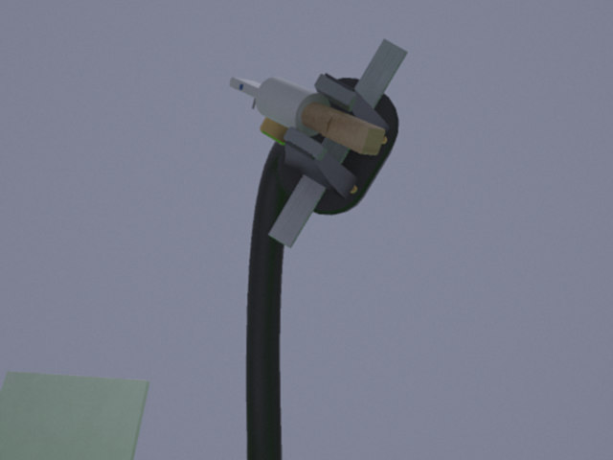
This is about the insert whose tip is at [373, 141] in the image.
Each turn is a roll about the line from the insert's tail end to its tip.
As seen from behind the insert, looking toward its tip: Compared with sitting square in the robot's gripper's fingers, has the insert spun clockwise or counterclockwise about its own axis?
Clockwise
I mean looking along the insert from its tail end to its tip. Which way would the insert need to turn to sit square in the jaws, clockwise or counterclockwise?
Counterclockwise
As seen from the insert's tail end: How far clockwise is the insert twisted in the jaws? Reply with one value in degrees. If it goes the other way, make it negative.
19
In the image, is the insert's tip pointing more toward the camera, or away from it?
Toward
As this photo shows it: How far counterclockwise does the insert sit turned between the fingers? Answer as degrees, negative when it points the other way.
19
